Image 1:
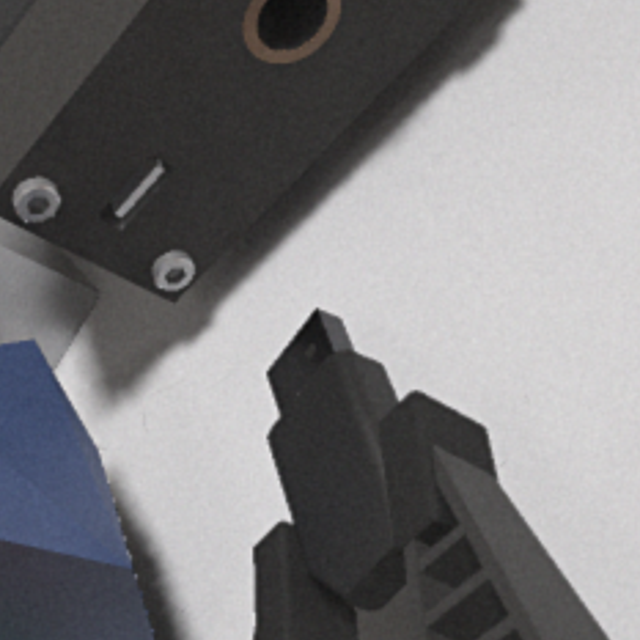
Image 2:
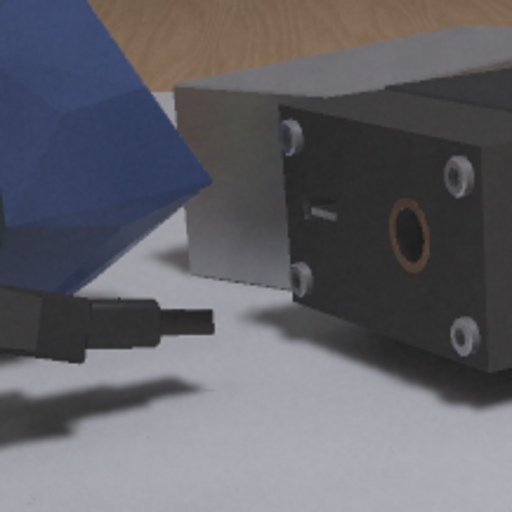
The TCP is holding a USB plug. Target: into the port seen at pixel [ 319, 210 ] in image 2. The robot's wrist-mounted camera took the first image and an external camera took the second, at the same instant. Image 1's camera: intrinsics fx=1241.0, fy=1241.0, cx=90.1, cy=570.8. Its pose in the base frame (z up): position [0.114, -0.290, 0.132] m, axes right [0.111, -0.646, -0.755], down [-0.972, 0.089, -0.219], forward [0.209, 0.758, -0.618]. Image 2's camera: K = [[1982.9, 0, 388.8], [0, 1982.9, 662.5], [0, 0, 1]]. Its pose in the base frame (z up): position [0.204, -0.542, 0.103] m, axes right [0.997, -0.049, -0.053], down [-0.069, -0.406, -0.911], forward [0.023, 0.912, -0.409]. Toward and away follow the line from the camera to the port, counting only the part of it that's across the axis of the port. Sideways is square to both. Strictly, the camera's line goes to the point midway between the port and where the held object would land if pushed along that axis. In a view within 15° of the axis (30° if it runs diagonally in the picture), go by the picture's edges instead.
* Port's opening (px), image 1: (135, 193)
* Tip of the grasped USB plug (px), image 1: (302, 345)
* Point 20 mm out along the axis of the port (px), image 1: (170, 287)
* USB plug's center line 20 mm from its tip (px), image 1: (339, 443)
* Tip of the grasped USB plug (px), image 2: (198, 321)
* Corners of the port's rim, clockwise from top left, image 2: (302, 192), (335, 201), (337, 228), (304, 218)
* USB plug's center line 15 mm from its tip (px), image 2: (124, 322)
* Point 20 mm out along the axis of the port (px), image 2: (226, 226)
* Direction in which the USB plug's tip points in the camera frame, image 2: [0.82, -0.11, 0.56]
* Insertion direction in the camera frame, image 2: [0.85, -0.26, 0.46]
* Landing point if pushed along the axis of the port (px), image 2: (343, 292)
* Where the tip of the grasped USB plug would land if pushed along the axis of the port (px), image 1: (238, 199)
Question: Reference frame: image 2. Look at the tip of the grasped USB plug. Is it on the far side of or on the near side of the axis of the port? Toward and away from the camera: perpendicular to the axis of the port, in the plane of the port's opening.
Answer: Near side
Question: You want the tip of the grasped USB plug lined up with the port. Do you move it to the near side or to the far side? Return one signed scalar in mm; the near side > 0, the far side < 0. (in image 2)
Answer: -3.3
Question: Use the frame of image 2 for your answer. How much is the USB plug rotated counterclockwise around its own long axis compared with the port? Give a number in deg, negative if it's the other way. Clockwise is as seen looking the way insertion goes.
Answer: +9
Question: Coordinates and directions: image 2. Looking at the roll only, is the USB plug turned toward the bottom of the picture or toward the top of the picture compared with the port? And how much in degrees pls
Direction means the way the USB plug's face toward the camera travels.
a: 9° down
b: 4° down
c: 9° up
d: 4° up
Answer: c
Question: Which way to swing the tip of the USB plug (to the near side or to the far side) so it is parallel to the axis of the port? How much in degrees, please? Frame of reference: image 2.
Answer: 5° to the near side
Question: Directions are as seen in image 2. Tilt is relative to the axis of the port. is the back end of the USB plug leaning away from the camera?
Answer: no
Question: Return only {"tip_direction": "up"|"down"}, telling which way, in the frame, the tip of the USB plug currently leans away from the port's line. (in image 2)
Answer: {"tip_direction": "down"}
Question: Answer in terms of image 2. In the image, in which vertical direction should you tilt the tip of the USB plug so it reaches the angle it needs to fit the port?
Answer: Up
